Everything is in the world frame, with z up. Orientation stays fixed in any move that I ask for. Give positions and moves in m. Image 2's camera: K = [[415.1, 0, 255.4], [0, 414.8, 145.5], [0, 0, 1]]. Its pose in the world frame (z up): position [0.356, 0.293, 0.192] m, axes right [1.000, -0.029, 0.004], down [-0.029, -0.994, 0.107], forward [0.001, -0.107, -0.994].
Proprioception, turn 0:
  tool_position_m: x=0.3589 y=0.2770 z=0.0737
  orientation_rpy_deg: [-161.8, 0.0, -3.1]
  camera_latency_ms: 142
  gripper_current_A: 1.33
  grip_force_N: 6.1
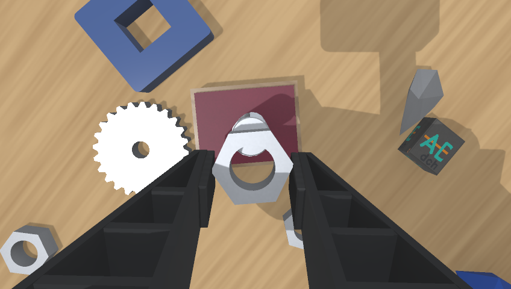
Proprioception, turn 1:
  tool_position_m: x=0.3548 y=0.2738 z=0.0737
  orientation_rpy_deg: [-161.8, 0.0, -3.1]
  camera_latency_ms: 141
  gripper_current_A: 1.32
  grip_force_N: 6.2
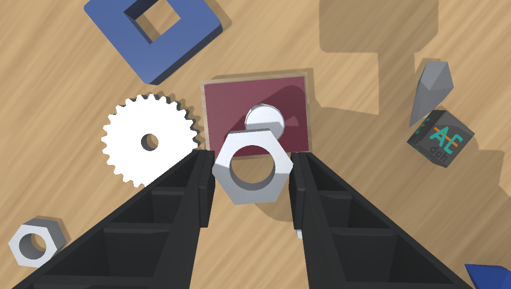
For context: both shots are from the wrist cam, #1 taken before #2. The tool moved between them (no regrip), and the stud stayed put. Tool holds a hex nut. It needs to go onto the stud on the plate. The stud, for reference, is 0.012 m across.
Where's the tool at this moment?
x=0.3548 y=0.2738 z=0.0737
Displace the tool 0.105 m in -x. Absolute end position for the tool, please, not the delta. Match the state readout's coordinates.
x=0.2498 y=0.2738 z=0.0737
